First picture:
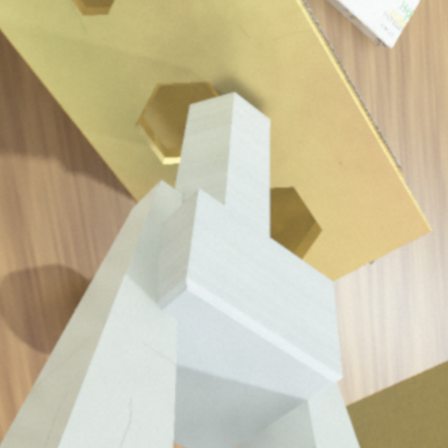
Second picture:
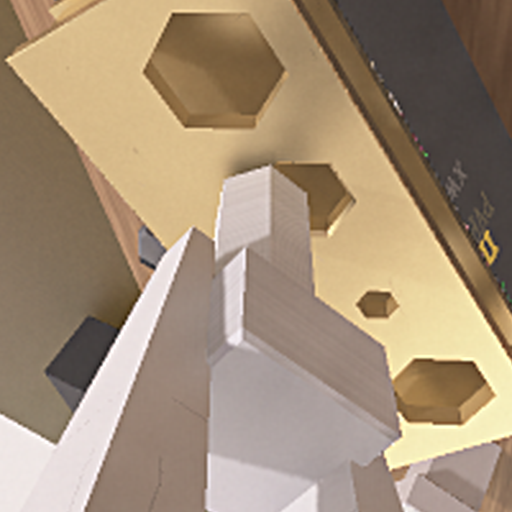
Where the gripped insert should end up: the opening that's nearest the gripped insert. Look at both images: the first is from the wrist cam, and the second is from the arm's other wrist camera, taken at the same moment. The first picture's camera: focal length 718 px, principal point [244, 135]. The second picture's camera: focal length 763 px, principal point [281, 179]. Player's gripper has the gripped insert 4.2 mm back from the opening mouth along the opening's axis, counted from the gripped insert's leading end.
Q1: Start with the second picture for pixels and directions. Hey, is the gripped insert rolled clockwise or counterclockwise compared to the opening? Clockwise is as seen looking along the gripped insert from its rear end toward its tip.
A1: Counterclockwise
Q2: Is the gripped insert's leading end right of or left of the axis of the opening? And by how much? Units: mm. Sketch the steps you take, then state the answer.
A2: Tip at [261, 207], opening at [304, 200]
Gap along the axis ≈ 4.2 mm
Pushed straight in, it lands at [263, 197]
Its miss has a component of 41.1 px left
Scale that way ≈ 4.12 px/mm
Offset = 41.1 / 4.12 = 10.0 mm
So: Left, 10.0 mm
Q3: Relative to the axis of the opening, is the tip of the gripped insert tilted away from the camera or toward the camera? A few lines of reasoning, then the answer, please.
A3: Tip at [261, 207]
50 mm back along its center line: [257, 343]
If it were straight, that would be at [234, 368]
The difference has a component of 25.6 px toward the camera
At about 3.76 px/mm, that's 25.6 / 3.76 = 6.8 mm
Its rear end leans asin(6.8 / 50) = 8° that way, so its tip points away from the camera
So: Away
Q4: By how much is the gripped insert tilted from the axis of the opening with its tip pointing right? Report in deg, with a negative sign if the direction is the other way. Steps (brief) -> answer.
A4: Tip at [261, 207]
50 mm back along its center line: [257, 343]
If it were straight, that would be at [234, 368]
The difference has a component of 20.2 px right
At about 5.48 px/mm, that's 20.2 / 5.48 = 3.7 mm
Its rear end leans asin(3.7 / 50) = 4° that way, so its tip points left
So: -4
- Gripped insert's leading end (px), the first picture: [225, 131]
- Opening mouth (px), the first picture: [185, 123]
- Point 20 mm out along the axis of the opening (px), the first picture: [184, 160]
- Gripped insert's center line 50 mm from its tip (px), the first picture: [212, 274]
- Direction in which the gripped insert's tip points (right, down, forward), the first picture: [0.03, -0.55, 0.84]
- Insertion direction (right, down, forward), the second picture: [0.08, -0.57, 0.82]
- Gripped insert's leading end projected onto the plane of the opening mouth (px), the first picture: [225, 124]
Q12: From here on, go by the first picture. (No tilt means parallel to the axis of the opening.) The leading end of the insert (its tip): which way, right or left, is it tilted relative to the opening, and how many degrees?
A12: Right, 5°
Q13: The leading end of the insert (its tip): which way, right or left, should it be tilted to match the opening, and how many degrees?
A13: Left, 5°
